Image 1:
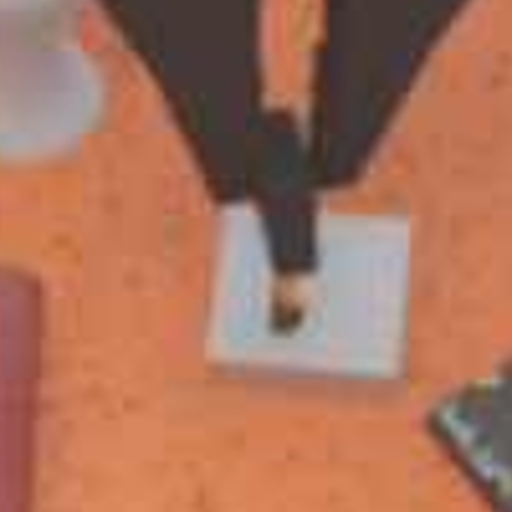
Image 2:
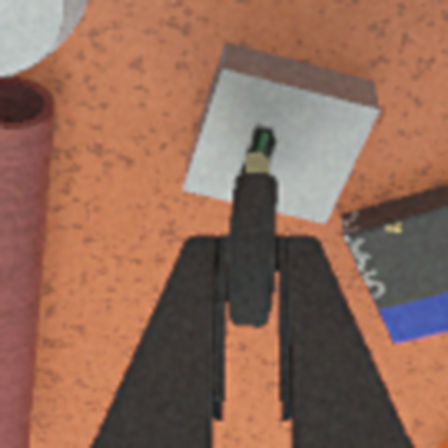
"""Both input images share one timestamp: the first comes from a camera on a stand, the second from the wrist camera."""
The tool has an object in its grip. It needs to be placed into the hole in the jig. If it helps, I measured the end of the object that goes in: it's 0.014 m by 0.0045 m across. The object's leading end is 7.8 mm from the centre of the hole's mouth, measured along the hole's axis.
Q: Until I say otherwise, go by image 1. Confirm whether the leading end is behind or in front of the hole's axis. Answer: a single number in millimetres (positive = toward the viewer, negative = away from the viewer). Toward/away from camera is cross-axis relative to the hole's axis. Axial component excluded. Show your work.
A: Image 1: leading end at (290, 273), hole at (289, 298)
Image 2: leading end at (258, 181), hole at (258, 156)
Let g be the gap along the axis, d the offset away from image 1's camera, and s the offset to the right in image 1
s ≈ 0.0 mm
In image 1 it looks 4.2 mm out along the axis: 0.55 g + 0.83 d = 4.2
In image 2 it looks 5.0 mm out along the axis: 0.62 g - 0.77 d + 0.15 s = 5.0
Solving: g = 7.9 mm, d = -0.2 mm
Answer: 0.2

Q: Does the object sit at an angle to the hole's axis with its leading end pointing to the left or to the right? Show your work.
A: Leading end at (290, 273)
30 mm back along its center line: (282, 156)
If it were straight, that would be at (292, 168)
The difference has a component of 9.9 px to the left
At about 6.29 px/mm, that's 9.9 / 6.29 = 1.6 mm
Its back end leans asin(1.6 / 30) = 3° that way, so its leading end points to the right
Answer: right

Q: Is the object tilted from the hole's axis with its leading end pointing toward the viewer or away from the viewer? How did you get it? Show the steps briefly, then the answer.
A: If it were straight, the object would be seen about 34° from end-on
It's seen about 39° from end-on
Its back end leans 39 - 34 = 5° away from the viewer, so its leading end points toward the viewer
Answer: toward

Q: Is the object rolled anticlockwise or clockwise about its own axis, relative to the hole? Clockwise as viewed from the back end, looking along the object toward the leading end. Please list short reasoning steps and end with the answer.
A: Across its leading end, its midline runs from (277, 276) to (303, 271)
Matched to the hole, that would run from (276, 273) to (303, 274)
So it's rolled about 17° anticlockwise
Answer: anticlockwise

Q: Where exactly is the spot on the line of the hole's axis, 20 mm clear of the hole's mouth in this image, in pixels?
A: (290, 231)

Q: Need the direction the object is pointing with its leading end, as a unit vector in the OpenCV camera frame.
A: [0.11, 0.58, 0.81]

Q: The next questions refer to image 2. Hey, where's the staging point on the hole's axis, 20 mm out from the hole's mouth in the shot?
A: (257, 222)

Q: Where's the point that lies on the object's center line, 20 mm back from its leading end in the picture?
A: (253, 244)

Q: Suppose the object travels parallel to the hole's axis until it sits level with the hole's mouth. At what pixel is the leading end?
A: (258, 157)

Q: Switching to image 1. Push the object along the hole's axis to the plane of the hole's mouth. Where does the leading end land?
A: (289, 299)
